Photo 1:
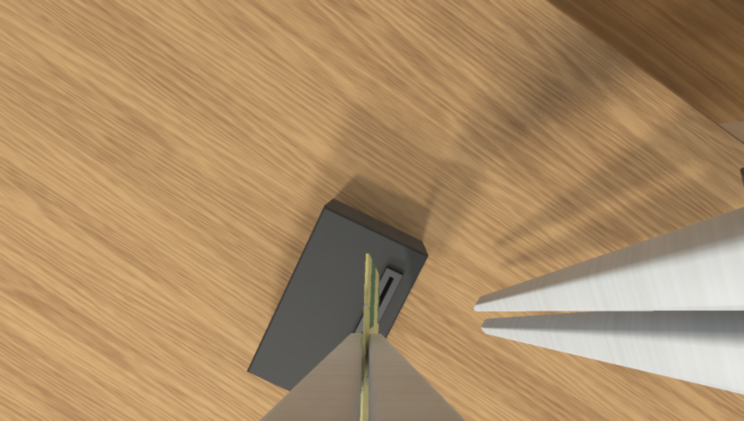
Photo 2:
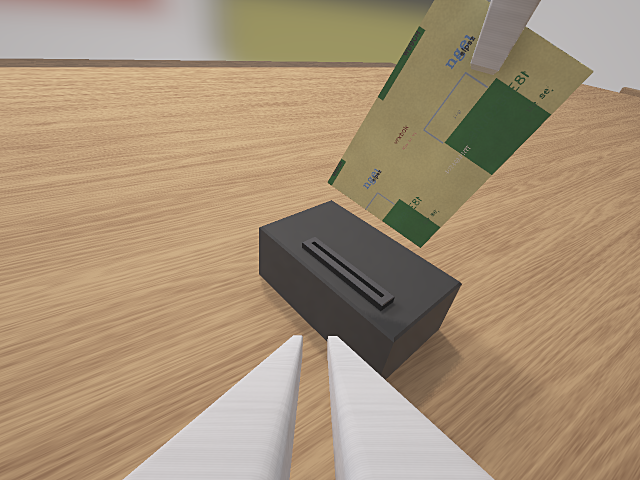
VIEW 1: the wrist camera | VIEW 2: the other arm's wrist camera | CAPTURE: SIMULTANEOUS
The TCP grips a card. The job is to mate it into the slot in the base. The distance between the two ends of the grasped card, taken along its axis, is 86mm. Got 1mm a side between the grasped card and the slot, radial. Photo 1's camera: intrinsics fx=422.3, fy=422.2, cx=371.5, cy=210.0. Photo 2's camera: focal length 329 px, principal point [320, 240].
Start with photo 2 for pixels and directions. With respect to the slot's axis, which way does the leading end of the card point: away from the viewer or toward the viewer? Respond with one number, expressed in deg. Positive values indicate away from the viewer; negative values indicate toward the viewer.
1.9
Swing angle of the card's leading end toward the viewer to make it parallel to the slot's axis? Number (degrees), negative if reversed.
1.9
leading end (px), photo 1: [377, 333]
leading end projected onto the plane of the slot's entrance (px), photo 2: [358, 277]
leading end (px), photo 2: [373, 214]
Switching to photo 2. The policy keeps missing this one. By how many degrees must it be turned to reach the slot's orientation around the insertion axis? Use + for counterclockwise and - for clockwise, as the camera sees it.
-24.5°
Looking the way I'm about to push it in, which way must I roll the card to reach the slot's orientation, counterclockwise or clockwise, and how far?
Clockwise, 24.5°.
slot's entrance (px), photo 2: [345, 267]
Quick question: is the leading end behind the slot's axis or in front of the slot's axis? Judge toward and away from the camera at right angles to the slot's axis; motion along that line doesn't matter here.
in front
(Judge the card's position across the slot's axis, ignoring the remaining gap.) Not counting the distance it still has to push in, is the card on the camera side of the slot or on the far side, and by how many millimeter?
On the camera side, 6.0 mm.
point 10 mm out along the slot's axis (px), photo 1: [370, 326]
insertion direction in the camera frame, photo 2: [-0.11, 0.79, 0.60]
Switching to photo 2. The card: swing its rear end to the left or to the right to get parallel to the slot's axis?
left
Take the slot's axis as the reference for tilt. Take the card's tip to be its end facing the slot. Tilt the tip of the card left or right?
Right
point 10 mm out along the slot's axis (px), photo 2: [347, 253]
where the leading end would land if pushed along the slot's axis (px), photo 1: [378, 304]
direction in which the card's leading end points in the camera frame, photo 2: [-0.43, 0.65, 0.62]
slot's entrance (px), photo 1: [370, 319]
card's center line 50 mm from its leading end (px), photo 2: [443, 123]
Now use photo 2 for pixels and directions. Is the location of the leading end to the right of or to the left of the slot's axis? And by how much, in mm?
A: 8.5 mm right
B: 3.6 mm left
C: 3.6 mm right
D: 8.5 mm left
A
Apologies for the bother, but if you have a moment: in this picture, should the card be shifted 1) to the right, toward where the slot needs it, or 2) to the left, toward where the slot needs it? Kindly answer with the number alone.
2
